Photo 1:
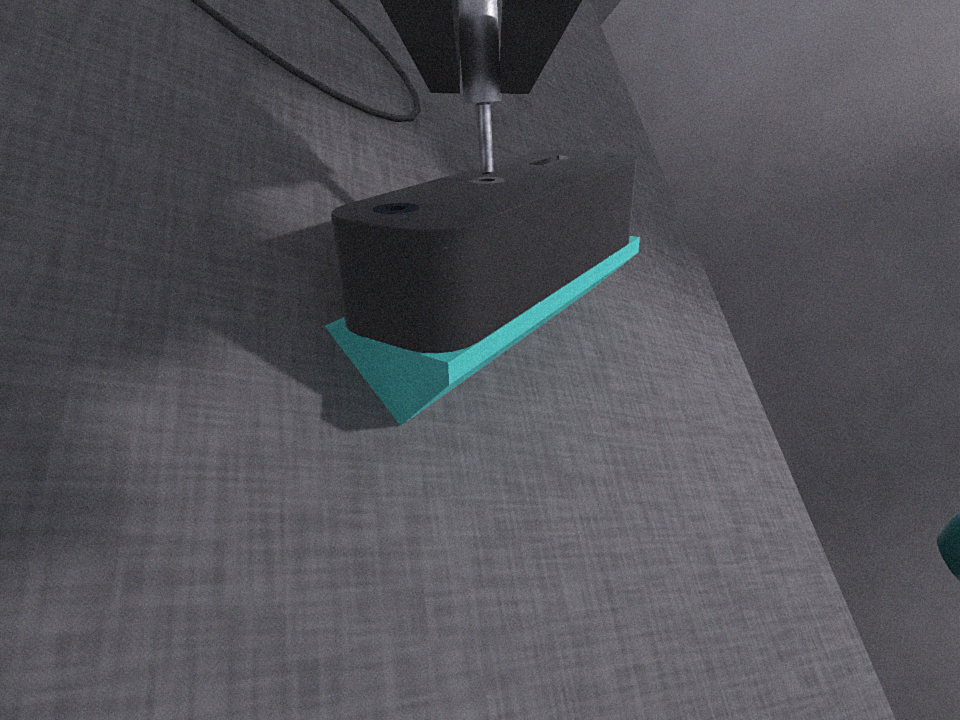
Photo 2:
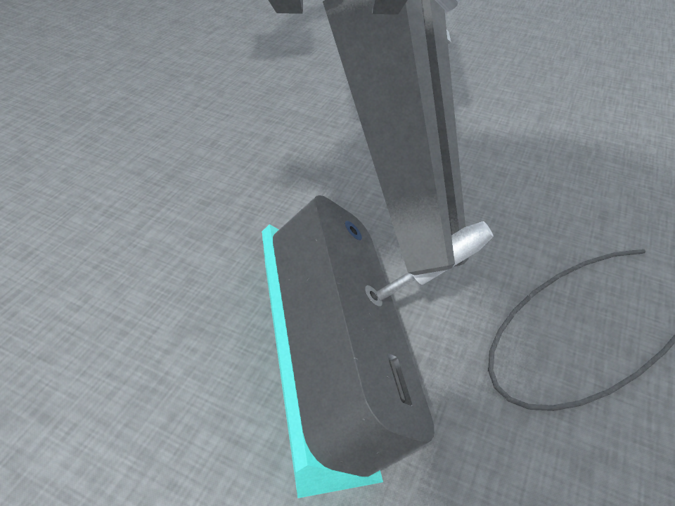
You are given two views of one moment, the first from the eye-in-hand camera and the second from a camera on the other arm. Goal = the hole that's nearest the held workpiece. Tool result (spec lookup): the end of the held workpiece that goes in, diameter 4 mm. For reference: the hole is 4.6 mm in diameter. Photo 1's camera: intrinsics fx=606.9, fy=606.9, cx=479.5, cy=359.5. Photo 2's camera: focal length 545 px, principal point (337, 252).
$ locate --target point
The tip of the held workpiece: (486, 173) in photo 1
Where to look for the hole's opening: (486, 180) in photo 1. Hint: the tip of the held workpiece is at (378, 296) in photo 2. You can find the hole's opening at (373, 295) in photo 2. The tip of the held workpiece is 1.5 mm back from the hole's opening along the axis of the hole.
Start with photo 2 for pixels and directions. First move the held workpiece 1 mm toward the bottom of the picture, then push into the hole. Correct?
No. That move goes the wrong way. Tilt the held workpiece's tail end 4.7 degrees toward the top of the picture, pivoting on its leading end. Move the held workpiece 1 mm toward the top of the picture. Then slide it straight in.
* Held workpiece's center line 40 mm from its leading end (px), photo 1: (477, 5)
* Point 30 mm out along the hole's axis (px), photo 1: (485, 56)
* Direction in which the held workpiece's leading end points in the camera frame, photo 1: [0.06, 0.92, 0.38]
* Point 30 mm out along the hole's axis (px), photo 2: (433, 251)
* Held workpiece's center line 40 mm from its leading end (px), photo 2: (465, 242)
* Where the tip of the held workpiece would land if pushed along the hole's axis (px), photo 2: (375, 298)
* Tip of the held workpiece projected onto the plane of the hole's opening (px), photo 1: (486, 179)
